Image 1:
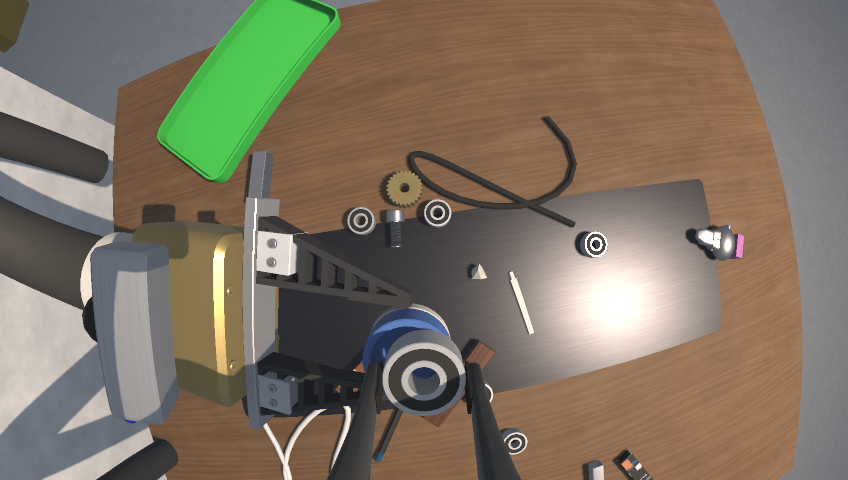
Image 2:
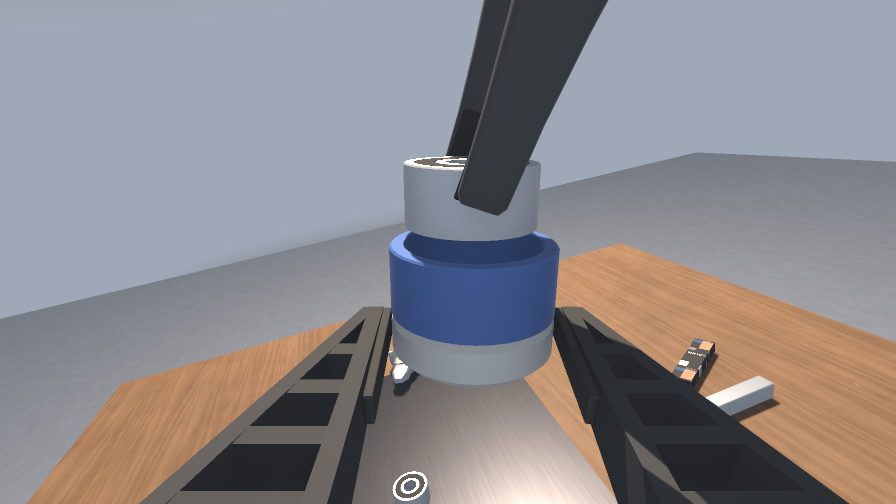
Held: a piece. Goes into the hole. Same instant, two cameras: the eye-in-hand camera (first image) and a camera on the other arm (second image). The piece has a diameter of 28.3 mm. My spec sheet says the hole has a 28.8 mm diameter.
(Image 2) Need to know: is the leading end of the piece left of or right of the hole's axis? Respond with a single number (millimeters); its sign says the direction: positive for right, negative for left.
-0.7
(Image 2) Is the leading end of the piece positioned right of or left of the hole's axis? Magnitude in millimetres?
0.7 mm left
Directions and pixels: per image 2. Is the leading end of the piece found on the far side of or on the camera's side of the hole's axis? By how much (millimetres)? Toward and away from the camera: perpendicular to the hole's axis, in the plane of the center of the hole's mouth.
5.9 mm to the far side
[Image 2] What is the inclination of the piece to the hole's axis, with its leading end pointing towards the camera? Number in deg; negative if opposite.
0
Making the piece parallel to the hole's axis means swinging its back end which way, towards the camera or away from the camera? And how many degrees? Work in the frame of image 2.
0°
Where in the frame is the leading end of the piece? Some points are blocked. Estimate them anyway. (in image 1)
x=424, y=365
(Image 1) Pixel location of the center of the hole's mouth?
x=407, y=362
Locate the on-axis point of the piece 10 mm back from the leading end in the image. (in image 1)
x=424, y=377
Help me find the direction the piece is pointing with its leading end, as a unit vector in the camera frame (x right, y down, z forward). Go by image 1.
[0.00, -0.09, 1.00]
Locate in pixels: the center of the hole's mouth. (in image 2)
x=473, y=242
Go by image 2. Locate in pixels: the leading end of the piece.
x=470, y=223
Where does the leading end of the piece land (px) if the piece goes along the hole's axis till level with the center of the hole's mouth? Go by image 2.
x=470, y=234
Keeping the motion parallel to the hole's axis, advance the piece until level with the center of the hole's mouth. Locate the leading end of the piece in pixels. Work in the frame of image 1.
x=424, y=363
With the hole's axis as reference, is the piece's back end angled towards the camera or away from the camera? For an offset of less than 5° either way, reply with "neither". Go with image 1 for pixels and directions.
neither
